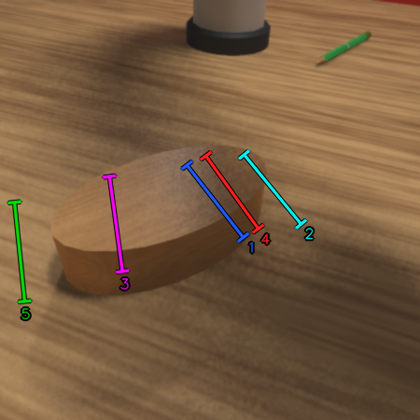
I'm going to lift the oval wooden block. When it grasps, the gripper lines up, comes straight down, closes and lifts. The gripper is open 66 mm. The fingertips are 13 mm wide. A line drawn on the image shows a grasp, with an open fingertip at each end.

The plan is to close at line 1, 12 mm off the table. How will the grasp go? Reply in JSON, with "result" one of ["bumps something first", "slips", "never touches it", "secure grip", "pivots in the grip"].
{"result": "secure grip"}
